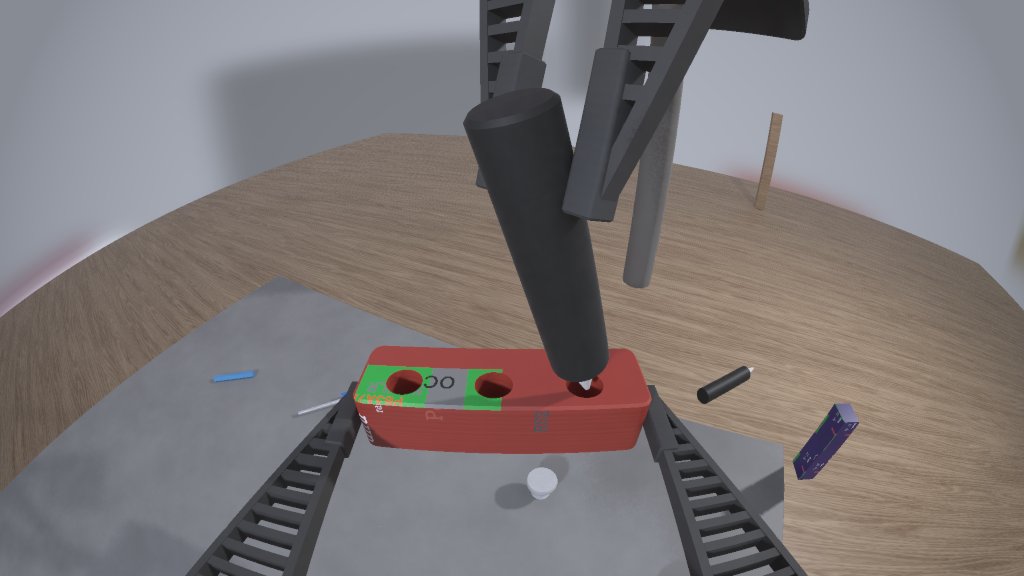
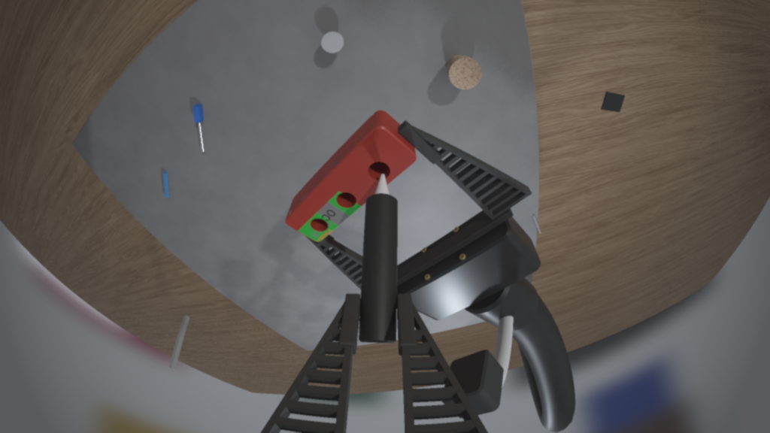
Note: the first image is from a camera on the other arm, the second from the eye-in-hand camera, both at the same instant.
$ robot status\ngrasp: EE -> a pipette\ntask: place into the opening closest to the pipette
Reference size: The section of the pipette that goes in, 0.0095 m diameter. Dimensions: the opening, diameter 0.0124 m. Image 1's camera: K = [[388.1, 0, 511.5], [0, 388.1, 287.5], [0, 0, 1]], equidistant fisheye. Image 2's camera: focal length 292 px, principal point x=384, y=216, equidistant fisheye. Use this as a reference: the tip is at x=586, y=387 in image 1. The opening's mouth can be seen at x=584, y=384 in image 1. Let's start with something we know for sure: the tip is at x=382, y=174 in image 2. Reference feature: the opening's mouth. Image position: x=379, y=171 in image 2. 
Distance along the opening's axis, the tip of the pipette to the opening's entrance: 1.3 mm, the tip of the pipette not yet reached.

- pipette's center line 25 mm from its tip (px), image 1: x=575, y=340
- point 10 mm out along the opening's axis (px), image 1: x=588, y=361
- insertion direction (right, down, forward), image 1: [-0.01, 0.87, 0.49]
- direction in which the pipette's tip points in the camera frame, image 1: [0.27, 0.70, 0.66]
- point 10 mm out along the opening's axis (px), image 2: x=378, y=181
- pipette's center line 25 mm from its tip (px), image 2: x=381, y=215
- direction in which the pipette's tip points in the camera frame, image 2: [0.02, -0.90, 0.43]
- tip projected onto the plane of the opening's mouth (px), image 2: x=382, y=173
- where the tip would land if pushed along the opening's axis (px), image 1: x=586, y=390
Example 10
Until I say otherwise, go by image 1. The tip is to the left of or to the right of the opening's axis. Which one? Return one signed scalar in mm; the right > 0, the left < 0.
0.8
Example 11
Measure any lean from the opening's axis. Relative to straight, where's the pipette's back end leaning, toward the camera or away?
It's leaning toward the camera.
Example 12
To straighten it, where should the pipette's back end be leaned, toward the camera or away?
It should be leaned away from the camera.
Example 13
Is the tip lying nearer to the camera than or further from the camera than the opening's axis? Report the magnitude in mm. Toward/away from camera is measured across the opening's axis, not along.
2.5 mm nearer
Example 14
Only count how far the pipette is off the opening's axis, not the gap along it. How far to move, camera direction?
2.5 mm away from the camera.
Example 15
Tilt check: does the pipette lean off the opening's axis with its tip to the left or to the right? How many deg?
12° right
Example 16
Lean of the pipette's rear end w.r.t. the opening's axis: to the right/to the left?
left
